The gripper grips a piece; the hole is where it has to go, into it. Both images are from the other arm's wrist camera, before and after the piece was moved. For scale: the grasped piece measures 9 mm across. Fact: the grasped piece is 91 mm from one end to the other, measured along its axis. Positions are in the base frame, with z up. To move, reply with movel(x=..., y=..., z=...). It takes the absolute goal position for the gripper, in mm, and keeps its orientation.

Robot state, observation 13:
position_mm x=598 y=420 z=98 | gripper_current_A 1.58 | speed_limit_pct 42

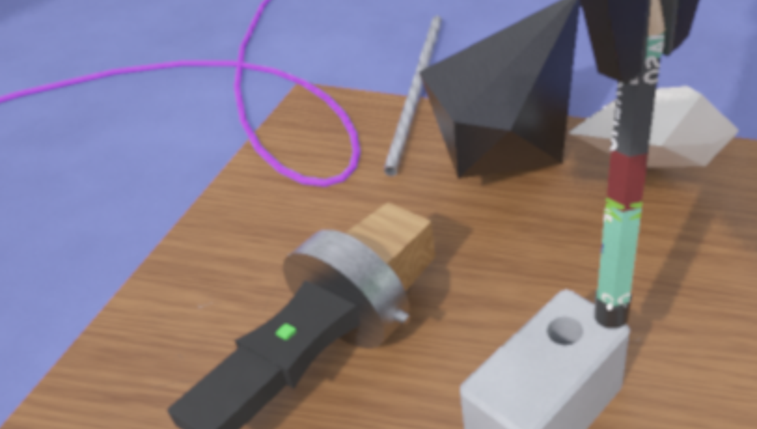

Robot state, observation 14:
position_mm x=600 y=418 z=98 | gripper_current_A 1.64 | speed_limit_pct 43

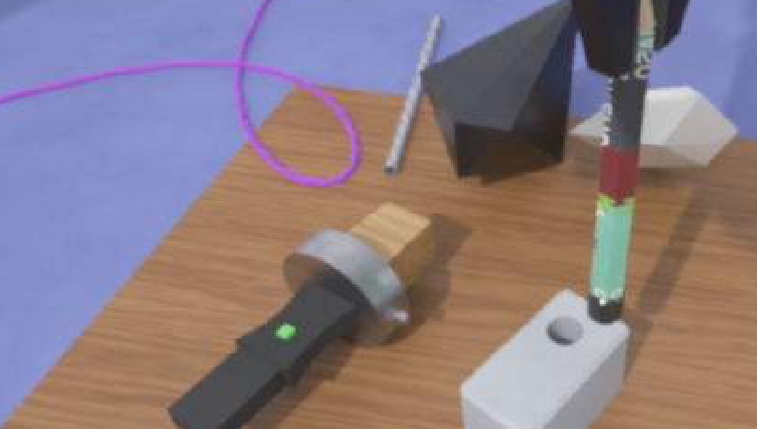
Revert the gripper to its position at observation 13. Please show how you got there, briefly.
Now at x=600 y=418 z=98
Move by x=-2 y=2 z=0
x: 600 - 2 = 598
y: 418 + 2 = 420
z: 98 + 0 = 98
Final answer: movel(x=598, y=420, z=98)
